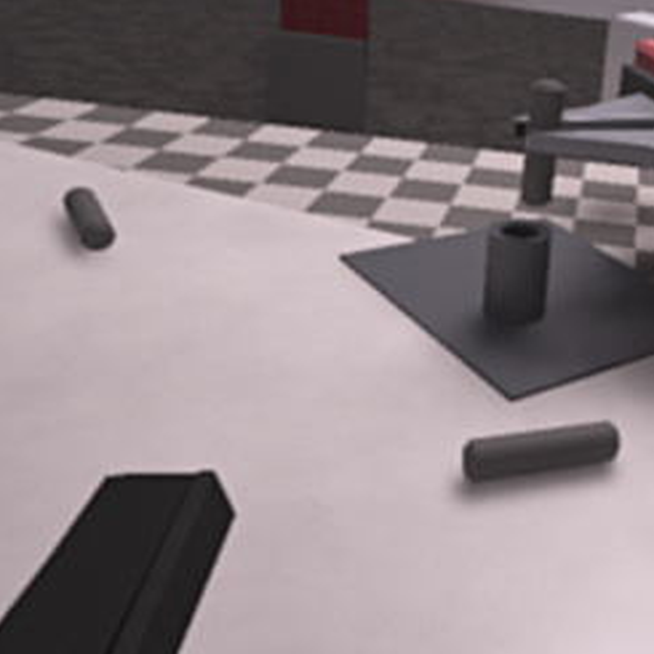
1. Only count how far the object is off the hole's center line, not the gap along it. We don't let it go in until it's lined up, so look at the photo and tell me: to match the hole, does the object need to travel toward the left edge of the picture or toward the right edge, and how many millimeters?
Toward the left edge, 3.9 mm
